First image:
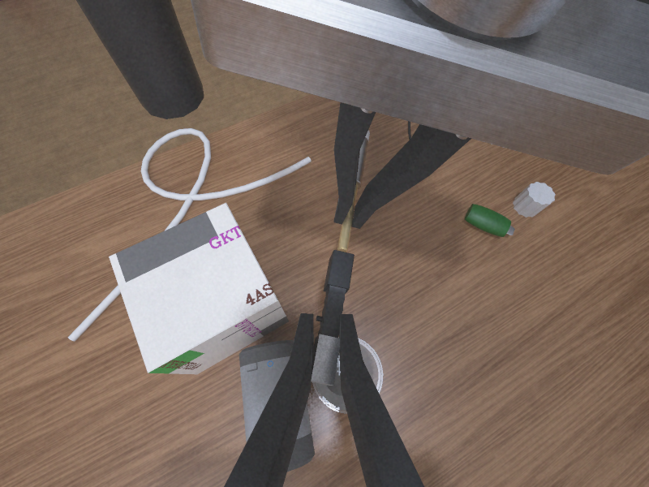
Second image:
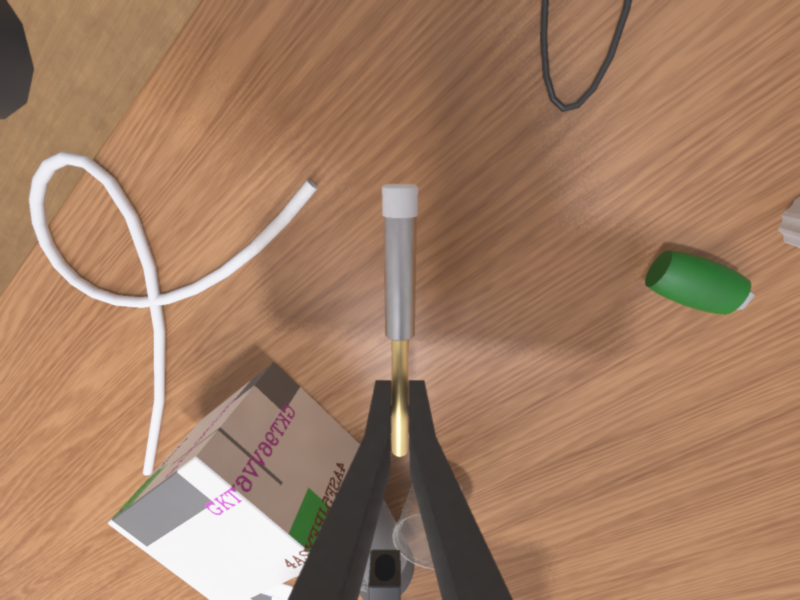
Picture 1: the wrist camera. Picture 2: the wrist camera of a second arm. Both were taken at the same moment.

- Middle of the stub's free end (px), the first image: (342, 251)
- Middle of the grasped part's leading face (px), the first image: (341, 256)
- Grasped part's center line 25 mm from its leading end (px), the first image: (333, 301)
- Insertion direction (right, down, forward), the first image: [0.18, -0.88, 0.44]
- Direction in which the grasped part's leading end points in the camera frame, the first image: [0.18, -0.88, 0.44]
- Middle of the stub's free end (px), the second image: (400, 450)
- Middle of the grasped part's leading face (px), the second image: (385, 567)
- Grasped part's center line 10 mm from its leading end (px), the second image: (385, 585)
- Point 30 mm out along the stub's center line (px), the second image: (399, 502)
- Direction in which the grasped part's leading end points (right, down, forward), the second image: [0.00, -0.94, -0.35]
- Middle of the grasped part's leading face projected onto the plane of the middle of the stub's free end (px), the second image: (384, 526)
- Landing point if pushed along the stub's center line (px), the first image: (347, 224)
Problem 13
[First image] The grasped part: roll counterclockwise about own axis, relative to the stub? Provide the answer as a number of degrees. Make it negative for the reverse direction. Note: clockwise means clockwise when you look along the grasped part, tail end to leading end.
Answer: 0
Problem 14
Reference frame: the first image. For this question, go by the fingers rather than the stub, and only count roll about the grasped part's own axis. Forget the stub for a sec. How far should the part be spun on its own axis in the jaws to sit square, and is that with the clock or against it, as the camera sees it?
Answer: 10 degrees against the clock
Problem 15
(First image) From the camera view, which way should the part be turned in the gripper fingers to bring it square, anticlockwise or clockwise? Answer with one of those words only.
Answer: anticlockwise
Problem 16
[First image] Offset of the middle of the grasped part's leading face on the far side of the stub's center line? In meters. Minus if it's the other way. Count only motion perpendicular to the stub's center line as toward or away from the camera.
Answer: -0.0362
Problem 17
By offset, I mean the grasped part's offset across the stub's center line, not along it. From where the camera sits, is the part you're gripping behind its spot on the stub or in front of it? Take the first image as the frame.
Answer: In front
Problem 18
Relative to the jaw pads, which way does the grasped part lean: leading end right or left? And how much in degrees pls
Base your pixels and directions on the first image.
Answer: 10° right
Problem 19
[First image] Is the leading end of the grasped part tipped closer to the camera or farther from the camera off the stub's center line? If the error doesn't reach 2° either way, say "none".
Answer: none
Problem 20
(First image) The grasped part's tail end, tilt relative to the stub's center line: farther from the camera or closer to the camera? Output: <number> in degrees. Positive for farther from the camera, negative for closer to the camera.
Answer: 0
